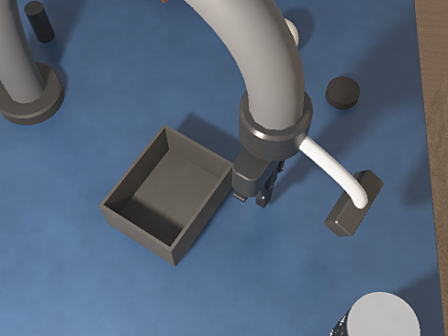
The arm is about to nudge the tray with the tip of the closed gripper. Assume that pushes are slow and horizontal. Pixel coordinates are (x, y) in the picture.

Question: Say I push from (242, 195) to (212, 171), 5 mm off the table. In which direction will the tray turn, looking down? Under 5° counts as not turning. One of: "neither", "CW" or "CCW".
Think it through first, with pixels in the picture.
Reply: In the picture, it goes mostly left.
The center of mass is at (170, 196). Projected to the push's height, it's at (171, 202).
The push's line passes above the center of mass.
Pushing left, above the center of mass, turns it counterclockwise.
Answer: CCW
